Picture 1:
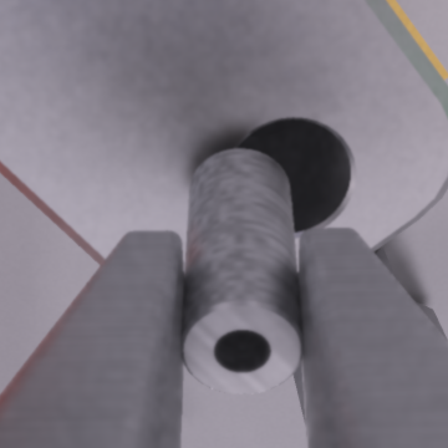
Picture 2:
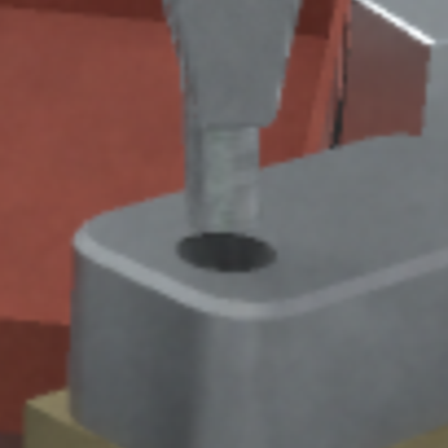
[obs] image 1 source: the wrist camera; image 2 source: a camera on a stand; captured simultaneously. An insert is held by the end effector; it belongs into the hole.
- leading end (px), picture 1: (239, 192)
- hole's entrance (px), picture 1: (289, 180)
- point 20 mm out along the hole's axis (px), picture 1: (322, 282)
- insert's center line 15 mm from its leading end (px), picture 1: (241, 281)
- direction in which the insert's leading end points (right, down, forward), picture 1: [-0.02, -0.61, 0.79]
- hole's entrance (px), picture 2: (225, 252)
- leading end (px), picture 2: (223, 221)
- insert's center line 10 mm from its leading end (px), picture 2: (221, 150)
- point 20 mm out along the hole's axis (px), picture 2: (234, 111)
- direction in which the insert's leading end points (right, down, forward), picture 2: [0.03, 0.90, 0.43]
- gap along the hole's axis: 2.4 mm
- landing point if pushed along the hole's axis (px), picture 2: (222, 237)
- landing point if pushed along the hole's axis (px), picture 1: (237, 182)

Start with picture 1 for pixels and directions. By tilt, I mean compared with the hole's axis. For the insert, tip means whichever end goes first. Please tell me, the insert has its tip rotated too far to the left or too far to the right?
Too far to the right.

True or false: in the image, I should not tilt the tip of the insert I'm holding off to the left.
False

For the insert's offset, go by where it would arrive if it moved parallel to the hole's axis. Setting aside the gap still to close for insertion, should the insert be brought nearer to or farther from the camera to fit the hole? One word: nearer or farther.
farther

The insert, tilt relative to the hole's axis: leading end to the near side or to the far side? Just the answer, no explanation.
near side

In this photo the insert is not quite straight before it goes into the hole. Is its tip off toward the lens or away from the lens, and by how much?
Toward the lens, 3°

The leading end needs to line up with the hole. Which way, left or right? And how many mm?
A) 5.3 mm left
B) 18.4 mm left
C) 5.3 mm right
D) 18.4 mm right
C

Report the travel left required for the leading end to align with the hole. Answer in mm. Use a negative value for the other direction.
-5.3

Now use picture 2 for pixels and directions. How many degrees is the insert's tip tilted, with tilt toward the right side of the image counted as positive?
5°
